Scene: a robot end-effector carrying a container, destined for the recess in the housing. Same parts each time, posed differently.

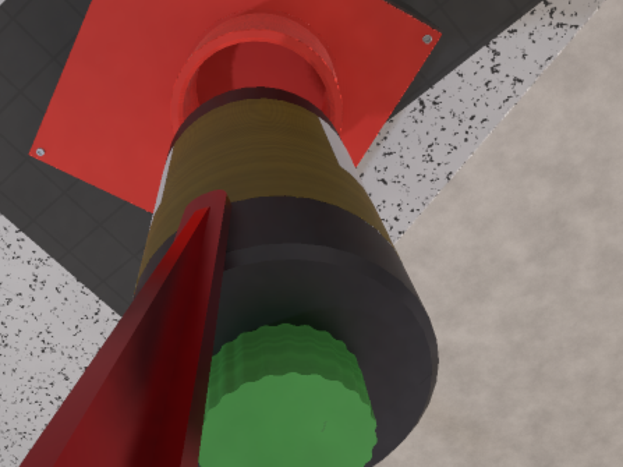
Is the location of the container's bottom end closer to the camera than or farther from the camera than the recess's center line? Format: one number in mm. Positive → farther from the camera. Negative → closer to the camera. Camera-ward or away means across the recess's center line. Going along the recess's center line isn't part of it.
0.9
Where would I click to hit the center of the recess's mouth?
(256, 115)
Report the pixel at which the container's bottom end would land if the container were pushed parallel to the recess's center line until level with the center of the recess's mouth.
(263, 118)

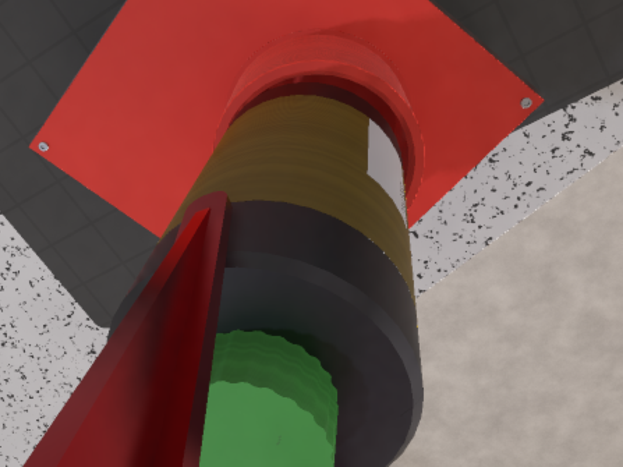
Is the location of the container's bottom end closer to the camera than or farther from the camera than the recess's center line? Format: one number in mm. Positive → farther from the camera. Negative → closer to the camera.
-2.1
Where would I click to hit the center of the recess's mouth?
(317, 164)
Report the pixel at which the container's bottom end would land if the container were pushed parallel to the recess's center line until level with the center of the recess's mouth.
(310, 158)

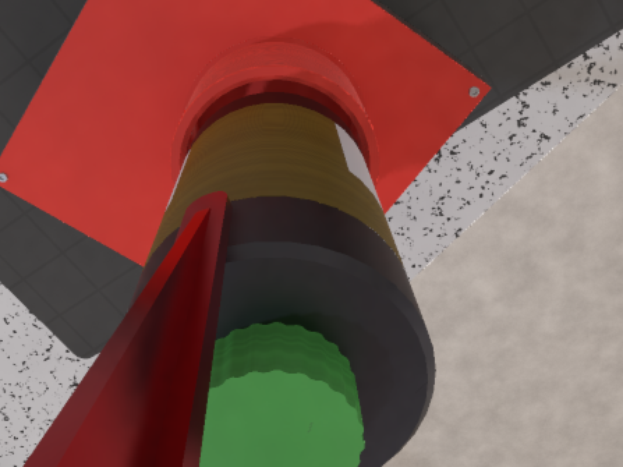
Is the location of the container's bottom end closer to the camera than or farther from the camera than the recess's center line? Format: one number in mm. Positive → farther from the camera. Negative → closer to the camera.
0.0
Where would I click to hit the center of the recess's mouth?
(274, 168)
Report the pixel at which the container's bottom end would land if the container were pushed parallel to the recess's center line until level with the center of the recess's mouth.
(274, 168)
